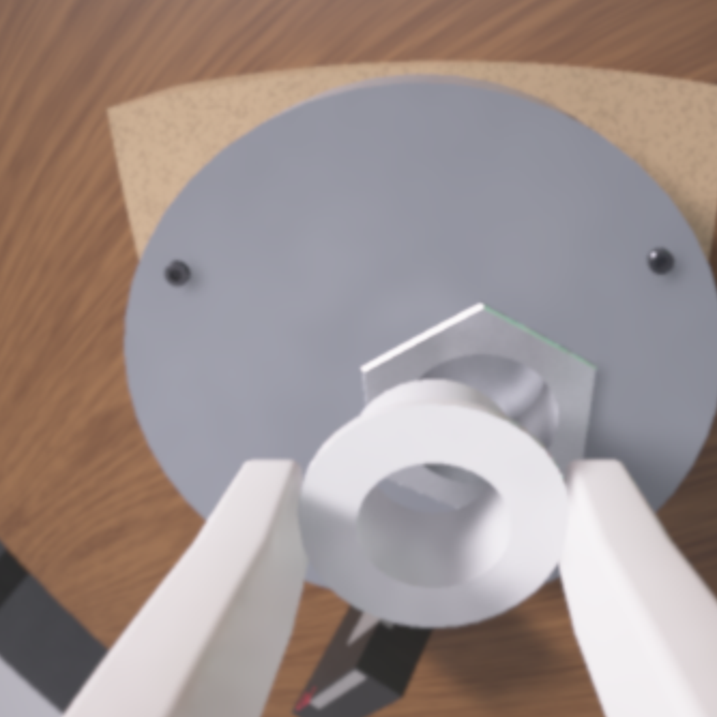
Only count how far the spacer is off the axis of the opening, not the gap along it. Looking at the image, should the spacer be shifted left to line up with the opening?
No

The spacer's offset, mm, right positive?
-9 mm

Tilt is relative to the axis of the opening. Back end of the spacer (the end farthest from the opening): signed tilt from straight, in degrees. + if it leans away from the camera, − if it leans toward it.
-8°

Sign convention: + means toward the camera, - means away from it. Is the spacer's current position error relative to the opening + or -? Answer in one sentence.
The error is +.

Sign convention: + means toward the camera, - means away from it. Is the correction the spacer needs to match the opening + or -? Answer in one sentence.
The correction is -.

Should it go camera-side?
No.
